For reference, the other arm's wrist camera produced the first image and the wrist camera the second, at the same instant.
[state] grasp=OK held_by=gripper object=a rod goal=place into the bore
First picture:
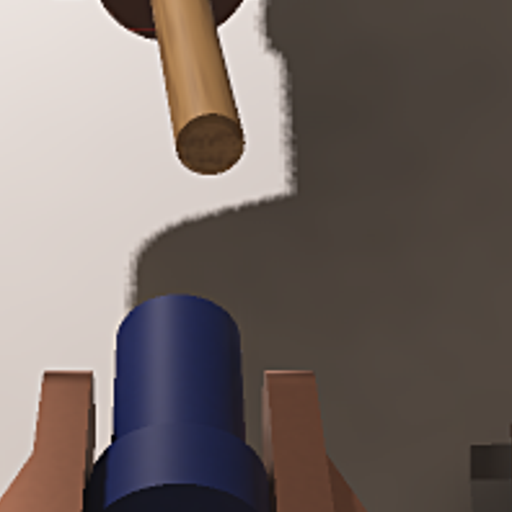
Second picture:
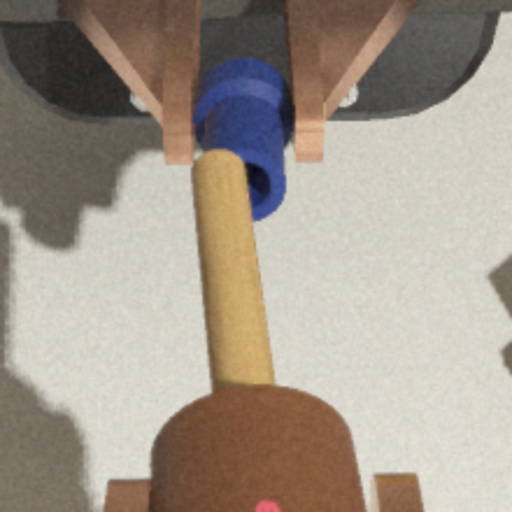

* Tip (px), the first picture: [211, 148]
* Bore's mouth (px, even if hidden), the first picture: [178, 342]
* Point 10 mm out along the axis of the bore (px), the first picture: [178, 268]
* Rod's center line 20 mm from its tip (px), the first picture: [191, 53]
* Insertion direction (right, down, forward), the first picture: [0.00, 0.62, -0.79]
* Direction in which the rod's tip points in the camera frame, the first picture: [0.08, 0.53, -0.85]
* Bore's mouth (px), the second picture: [244, 187]
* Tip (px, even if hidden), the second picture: [217, 169]
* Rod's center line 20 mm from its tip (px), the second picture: [231, 285]
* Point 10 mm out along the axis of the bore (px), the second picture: [244, 230]
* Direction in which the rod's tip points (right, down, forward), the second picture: [-0.09, -0.69, 0.72]
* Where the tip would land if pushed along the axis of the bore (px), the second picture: [218, 111]
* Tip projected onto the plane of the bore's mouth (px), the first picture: [214, 244]

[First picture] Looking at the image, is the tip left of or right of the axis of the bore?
Right

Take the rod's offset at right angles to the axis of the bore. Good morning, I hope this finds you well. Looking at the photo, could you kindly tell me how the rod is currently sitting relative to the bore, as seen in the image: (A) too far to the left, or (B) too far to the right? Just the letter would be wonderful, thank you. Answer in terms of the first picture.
B

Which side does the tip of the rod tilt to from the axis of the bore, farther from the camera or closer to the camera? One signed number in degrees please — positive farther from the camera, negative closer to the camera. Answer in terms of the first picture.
-6

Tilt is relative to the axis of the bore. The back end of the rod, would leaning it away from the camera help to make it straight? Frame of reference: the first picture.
No

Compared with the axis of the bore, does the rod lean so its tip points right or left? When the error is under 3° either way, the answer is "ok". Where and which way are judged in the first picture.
Right

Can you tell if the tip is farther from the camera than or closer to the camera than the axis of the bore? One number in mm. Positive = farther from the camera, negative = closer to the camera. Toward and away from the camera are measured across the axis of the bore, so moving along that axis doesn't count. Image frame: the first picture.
-10.2

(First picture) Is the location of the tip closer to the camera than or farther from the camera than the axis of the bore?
Closer

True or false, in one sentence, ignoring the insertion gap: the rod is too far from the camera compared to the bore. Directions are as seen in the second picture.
False, it is not too far from the camera.
